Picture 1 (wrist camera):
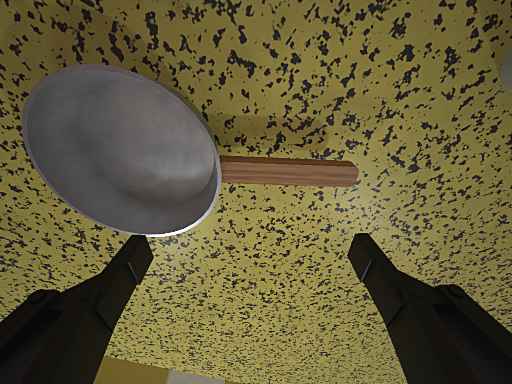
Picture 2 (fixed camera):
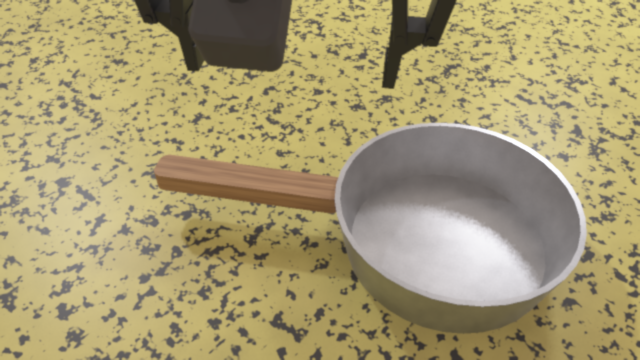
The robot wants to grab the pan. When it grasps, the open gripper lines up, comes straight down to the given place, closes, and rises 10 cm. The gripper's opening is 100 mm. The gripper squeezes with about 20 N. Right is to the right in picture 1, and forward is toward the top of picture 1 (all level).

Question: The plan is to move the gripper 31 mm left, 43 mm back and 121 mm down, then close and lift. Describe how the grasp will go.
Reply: It swings in the fingers, since they grip too far from its center of mass.

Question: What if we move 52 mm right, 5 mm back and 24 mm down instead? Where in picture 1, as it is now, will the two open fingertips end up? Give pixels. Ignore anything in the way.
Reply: [255, 220] and [415, 219]

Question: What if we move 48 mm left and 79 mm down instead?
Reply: [131, 173] and [253, 173]

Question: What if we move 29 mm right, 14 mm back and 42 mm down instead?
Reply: [221, 214] and [361, 213]

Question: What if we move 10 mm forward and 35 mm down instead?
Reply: [169, 190] and [331, 190]
